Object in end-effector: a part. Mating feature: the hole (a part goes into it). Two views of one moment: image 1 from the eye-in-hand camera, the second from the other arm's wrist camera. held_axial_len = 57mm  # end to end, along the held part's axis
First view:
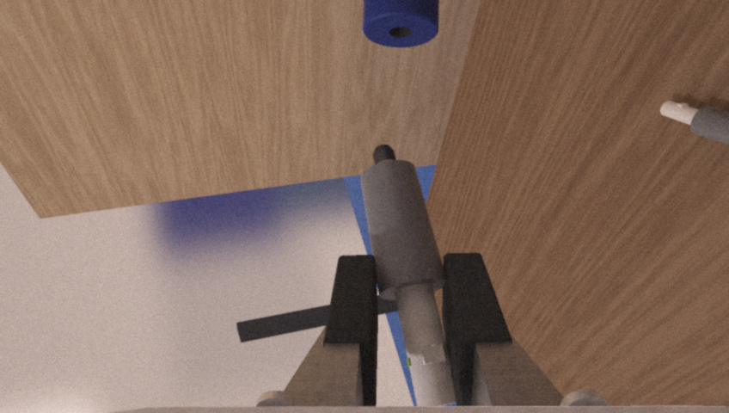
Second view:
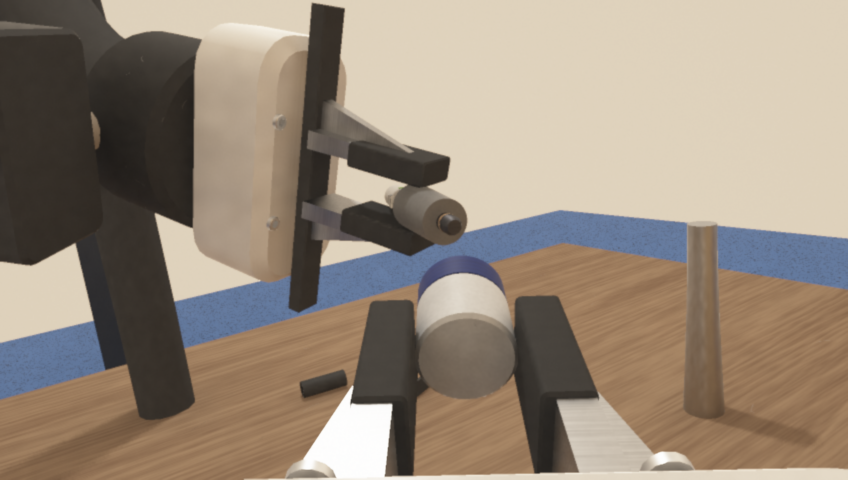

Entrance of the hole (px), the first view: [400, 32]
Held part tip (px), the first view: [382, 148]
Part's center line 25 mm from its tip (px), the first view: [404, 248]
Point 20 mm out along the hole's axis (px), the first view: [398, 113]
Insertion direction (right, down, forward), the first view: [0.03, -0.99, 0.10]
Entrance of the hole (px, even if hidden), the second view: [460, 293]
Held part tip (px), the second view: [454, 227]
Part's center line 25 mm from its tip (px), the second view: [424, 210]
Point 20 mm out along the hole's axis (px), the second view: [457, 254]
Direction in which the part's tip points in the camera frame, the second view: [0.31, 0.21, -0.93]
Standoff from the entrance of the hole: 2.9 cm
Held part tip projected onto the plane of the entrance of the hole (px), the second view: [459, 278]
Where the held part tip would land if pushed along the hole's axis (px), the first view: [385, 30]
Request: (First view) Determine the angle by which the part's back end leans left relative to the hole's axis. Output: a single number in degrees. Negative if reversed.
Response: -12.4
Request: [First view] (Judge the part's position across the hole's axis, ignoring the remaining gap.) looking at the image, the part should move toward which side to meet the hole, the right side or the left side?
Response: the right side
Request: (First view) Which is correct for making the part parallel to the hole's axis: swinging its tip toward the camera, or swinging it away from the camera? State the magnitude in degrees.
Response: 18.0° toward
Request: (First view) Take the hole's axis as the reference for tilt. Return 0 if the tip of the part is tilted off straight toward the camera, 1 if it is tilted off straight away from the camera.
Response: 1
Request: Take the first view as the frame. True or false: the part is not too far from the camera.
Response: True
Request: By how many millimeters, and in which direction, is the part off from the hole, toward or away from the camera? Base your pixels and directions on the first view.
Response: 1 mm toward the camera
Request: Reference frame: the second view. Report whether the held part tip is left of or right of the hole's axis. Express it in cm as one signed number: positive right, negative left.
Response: 0.0
